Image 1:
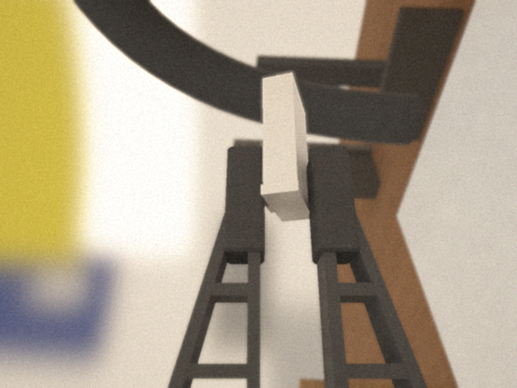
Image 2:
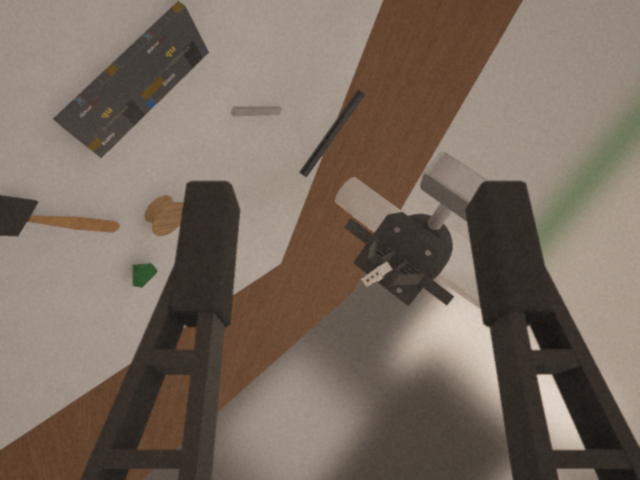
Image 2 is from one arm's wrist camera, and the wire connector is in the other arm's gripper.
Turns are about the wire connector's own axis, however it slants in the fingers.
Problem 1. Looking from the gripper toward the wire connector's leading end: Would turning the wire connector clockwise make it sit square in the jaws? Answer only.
Yes

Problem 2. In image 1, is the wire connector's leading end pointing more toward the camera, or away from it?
Away

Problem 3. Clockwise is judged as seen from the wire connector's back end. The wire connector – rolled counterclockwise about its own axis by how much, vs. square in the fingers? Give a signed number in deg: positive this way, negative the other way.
+17

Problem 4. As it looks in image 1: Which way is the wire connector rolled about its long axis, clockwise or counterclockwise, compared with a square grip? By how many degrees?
Counterclockwise, 17°

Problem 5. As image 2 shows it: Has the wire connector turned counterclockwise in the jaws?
No
